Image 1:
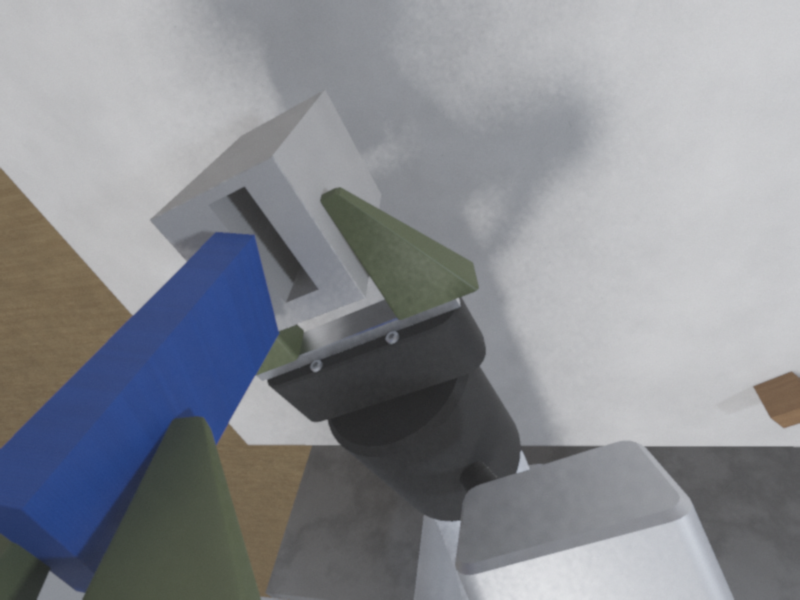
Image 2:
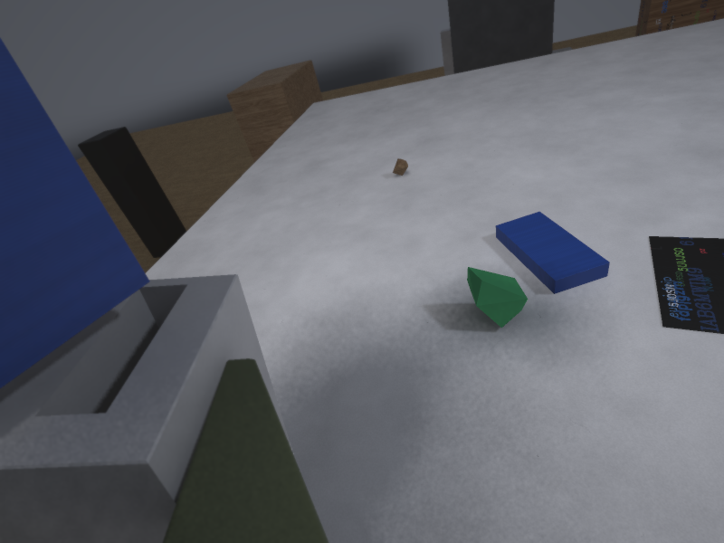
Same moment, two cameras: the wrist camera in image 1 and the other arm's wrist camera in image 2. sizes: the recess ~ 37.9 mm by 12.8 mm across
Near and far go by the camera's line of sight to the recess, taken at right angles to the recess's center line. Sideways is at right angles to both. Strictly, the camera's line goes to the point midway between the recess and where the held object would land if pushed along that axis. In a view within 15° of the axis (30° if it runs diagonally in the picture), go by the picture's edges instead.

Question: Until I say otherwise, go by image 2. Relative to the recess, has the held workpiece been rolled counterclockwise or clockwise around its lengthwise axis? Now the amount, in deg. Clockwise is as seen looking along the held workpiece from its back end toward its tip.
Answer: Clockwise, 25°
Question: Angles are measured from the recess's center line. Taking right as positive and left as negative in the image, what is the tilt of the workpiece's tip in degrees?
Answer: 4°
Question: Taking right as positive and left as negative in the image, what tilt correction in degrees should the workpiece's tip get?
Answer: -4°
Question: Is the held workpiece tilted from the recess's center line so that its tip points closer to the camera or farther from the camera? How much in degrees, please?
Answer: Closer, 7°
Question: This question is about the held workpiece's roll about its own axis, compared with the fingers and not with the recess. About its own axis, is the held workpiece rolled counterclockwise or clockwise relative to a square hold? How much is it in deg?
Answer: Clockwise, 4°
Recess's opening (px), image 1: (267, 249)
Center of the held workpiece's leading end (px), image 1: (250, 286)
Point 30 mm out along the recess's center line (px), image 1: (233, 311)
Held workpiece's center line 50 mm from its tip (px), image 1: (147, 427)
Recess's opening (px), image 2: (125, 338)
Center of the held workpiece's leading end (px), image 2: (56, 333)
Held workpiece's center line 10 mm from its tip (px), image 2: (21, 292)
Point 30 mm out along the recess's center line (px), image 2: (52, 209)
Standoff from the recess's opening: 7.1 mm
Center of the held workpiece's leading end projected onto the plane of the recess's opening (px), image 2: (74, 359)
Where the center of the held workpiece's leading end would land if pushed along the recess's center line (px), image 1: (257, 273)
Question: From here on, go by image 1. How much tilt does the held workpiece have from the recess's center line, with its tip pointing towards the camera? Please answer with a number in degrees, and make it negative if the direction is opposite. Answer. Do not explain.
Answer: 6
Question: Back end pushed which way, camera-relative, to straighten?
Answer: Toward the camera.
